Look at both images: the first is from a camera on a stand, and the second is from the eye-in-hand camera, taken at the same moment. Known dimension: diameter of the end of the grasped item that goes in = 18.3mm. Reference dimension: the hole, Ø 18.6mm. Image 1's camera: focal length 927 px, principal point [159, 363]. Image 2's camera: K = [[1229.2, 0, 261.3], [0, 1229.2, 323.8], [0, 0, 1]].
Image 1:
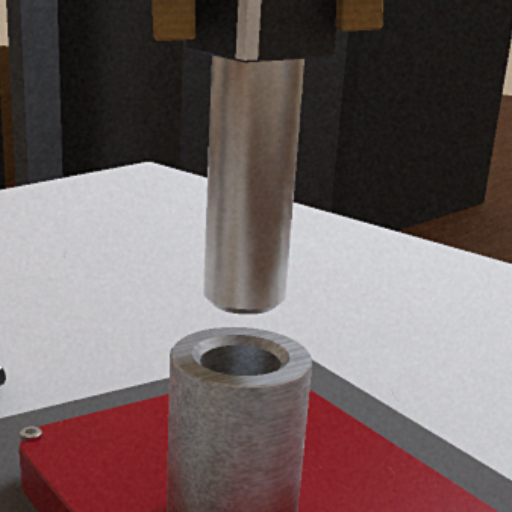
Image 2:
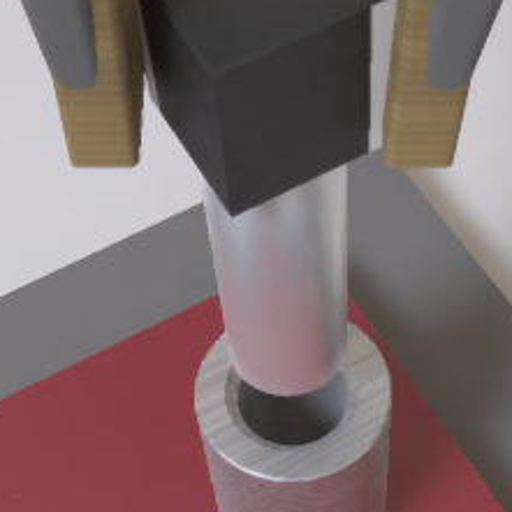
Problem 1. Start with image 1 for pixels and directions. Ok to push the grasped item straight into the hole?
Yes. It's lined up and straight, so slide it straight in.
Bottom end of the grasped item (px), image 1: [243, 302]
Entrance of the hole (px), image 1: [240, 354]
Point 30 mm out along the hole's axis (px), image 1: [248, 227]
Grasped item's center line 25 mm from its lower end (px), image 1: [250, 192]
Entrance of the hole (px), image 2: [292, 389]
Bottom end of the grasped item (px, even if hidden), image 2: [288, 349]
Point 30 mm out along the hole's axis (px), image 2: [283, 288]
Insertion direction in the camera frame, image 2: [0.06, 0.53, 0.85]
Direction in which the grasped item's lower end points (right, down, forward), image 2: [0.06, 0.53, 0.85]
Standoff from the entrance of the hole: 12.8 mm
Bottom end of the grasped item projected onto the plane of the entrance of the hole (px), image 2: [292, 389]
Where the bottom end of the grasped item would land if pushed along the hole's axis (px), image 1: [240, 354]
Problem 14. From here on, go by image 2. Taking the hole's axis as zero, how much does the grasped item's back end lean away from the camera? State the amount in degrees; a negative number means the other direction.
0
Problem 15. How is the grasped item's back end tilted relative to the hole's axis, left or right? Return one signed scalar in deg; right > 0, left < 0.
0
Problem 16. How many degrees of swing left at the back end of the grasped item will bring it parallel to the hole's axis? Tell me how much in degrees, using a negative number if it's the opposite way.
0
